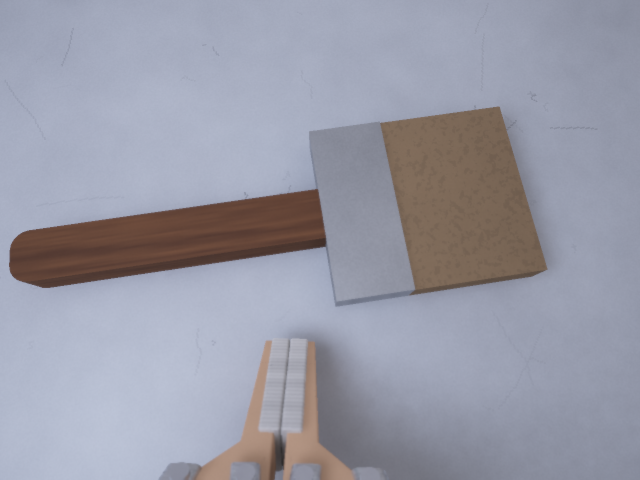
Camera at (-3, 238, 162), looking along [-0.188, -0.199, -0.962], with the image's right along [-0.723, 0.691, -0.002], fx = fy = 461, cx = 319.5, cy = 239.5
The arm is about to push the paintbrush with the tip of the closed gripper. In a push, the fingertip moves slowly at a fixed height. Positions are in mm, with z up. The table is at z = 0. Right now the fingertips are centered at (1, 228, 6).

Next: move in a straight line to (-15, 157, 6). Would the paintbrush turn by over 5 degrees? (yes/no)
yes

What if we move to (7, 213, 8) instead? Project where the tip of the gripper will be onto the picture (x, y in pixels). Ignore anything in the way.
(247, 337)

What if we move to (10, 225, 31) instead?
(254, 372)

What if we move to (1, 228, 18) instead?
(288, 357)

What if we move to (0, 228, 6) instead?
(294, 354)
